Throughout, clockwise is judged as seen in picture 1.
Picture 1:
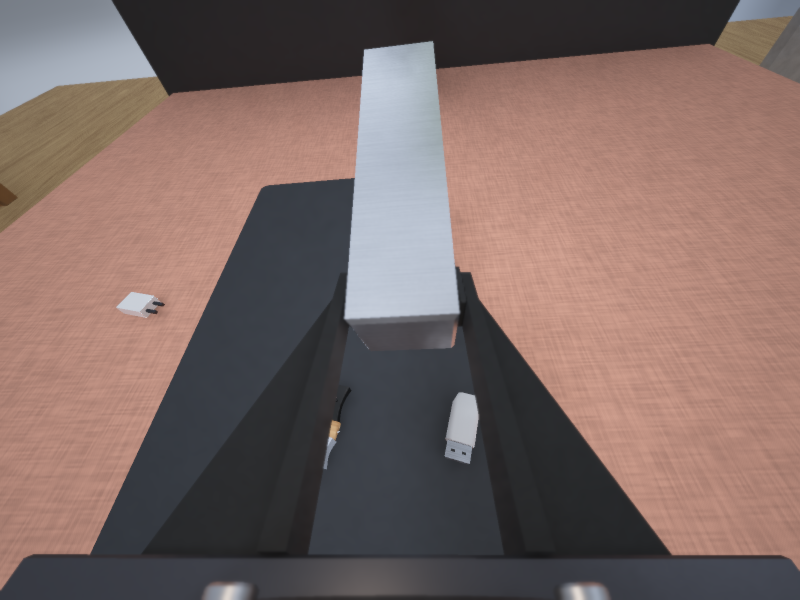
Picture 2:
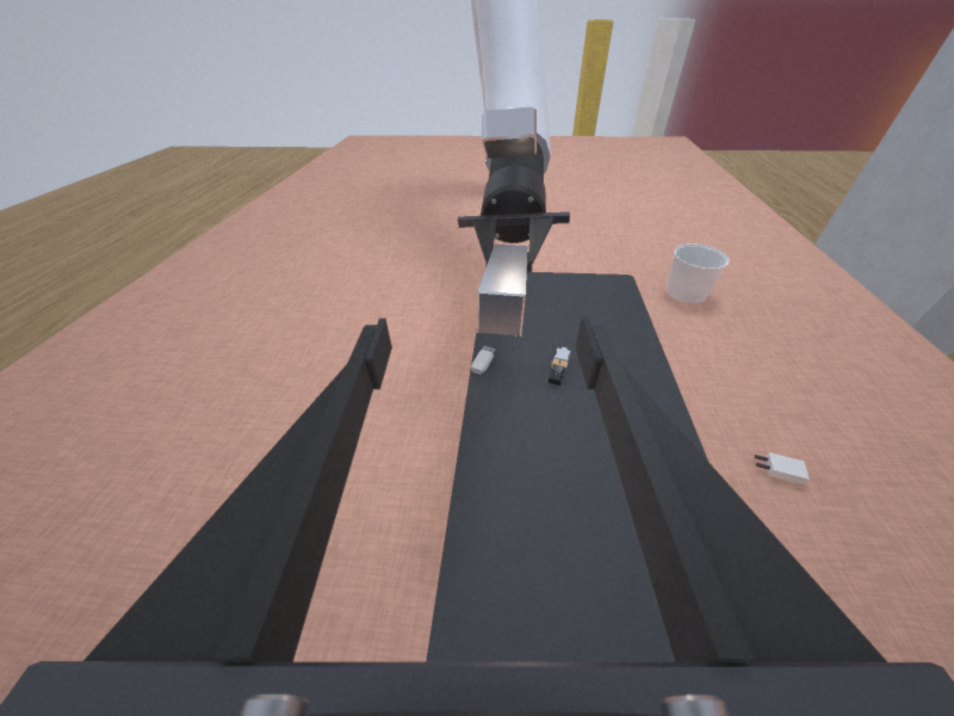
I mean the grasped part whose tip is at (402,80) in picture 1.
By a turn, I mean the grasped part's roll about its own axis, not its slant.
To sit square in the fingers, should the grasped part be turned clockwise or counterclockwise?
clockwise
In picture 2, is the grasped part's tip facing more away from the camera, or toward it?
toward
